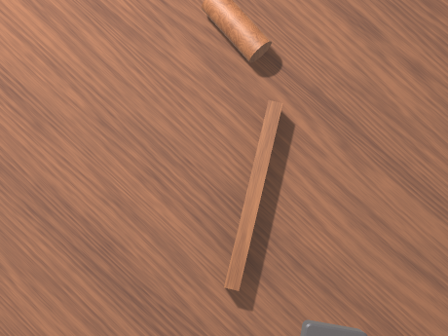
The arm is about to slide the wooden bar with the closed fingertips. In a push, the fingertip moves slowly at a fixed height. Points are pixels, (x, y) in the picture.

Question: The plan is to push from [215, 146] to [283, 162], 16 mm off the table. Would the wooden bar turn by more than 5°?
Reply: Yes
